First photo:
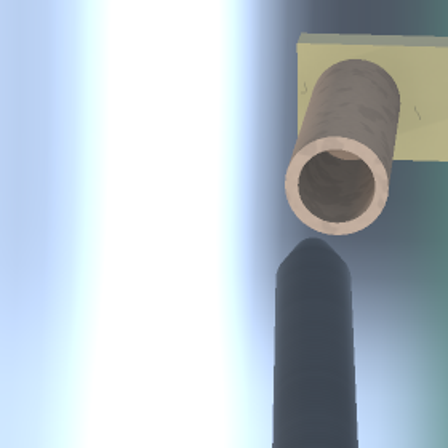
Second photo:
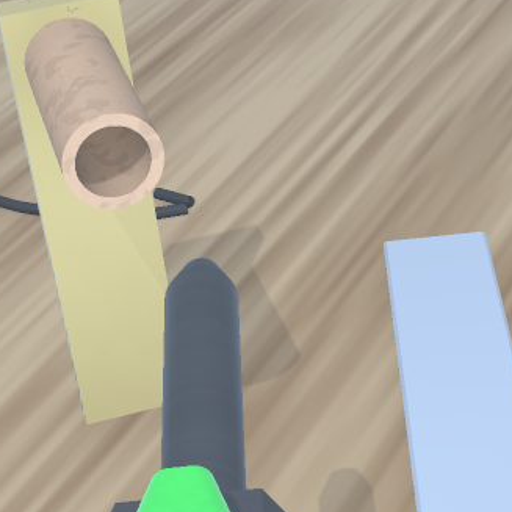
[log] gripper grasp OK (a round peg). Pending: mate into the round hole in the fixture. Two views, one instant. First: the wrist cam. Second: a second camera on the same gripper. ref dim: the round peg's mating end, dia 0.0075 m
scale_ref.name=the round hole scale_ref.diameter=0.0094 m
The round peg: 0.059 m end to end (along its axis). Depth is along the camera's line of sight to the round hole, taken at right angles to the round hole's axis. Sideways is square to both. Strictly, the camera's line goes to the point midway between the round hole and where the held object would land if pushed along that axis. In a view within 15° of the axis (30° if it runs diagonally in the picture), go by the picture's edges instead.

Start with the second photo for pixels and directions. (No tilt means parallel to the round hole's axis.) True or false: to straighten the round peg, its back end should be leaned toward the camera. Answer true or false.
true
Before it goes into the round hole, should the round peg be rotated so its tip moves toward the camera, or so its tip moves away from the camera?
It should be rotated so its tip moves away from the camera.
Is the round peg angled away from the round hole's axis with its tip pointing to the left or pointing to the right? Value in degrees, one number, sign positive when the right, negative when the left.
14
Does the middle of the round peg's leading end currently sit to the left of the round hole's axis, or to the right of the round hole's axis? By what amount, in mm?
3.7 mm right
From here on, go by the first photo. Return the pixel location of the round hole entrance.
(336, 186)
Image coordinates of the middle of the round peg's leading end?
(313, 253)
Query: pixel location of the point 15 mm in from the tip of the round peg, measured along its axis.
(314, 344)
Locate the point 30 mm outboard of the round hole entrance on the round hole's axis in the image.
(314, 281)
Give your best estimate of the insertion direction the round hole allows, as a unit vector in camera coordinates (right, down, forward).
[0.07, -0.40, 0.91]
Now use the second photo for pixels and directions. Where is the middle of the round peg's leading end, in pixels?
(201, 273)
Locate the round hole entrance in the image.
(113, 162)
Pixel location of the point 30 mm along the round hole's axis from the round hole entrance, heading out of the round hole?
(162, 274)
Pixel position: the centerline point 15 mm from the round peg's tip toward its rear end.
(202, 362)
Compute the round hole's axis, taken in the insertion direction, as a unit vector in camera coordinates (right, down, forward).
[-0.23, -0.48, 0.84]
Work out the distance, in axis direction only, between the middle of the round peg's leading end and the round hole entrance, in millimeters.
31.7
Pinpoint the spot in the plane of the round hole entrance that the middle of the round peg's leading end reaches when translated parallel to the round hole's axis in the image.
(144, 155)
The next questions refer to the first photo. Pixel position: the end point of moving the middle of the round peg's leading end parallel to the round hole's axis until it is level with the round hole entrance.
(336, 156)
